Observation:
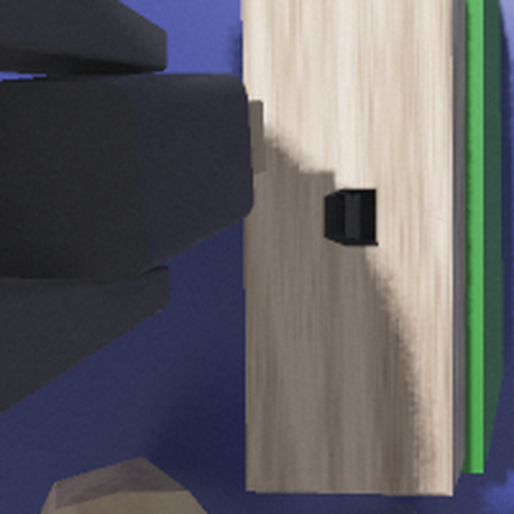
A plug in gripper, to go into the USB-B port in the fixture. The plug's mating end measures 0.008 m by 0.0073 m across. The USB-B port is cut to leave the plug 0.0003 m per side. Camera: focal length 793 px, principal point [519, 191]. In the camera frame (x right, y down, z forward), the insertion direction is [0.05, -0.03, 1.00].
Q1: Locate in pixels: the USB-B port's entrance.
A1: [350, 217]

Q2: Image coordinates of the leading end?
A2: [233, 135]

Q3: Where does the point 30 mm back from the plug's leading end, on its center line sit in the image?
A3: [86, 174]

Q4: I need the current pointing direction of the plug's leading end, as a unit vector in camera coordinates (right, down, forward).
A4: [0.02, -0.17, 0.99]

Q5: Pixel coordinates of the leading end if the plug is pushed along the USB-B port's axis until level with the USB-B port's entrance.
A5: [304, 142]

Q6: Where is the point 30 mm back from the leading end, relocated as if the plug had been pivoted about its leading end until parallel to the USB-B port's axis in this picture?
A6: [73, 118]

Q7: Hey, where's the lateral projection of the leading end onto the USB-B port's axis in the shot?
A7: [292, 230]

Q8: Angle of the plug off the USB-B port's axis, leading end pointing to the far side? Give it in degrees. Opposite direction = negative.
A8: 1

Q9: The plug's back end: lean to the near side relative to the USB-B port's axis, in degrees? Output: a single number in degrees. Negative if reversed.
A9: 1

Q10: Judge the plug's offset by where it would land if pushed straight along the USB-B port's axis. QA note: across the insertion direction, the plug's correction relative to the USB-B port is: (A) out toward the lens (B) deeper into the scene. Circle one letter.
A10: A

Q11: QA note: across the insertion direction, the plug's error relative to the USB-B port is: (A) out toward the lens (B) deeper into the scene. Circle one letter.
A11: B

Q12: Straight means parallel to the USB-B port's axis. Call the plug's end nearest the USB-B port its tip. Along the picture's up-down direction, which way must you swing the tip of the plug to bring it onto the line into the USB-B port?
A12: Downward

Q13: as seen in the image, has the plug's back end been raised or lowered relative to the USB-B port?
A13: it's been lowered.
